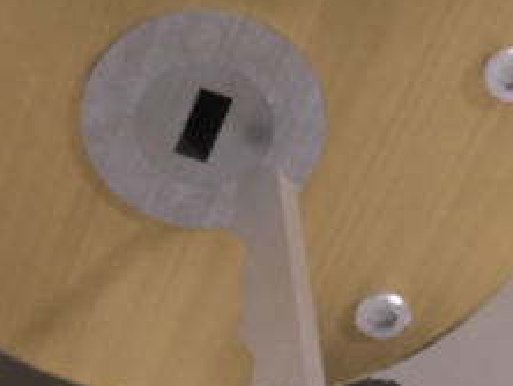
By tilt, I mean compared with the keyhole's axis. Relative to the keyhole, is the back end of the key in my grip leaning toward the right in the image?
Yes
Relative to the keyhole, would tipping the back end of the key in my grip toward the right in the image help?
No
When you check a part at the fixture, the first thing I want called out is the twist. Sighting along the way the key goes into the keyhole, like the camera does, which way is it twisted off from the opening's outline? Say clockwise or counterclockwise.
clockwise
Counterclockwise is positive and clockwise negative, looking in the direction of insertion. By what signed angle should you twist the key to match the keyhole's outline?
+28°
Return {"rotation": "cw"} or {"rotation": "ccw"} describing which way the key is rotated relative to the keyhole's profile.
{"rotation": "cw"}
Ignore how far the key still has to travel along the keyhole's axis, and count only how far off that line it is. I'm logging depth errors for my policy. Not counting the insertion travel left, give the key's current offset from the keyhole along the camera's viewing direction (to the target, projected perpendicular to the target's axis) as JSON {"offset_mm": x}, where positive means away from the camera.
{"offset_mm": 3}
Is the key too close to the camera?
No.
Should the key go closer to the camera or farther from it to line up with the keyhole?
Closer
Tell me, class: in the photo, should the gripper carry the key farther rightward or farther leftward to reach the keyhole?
It should carry it farther leftward.
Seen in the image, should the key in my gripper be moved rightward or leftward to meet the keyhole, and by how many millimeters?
Leftward, 5 mm
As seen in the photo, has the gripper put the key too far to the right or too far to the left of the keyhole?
It has put it too far to the right.
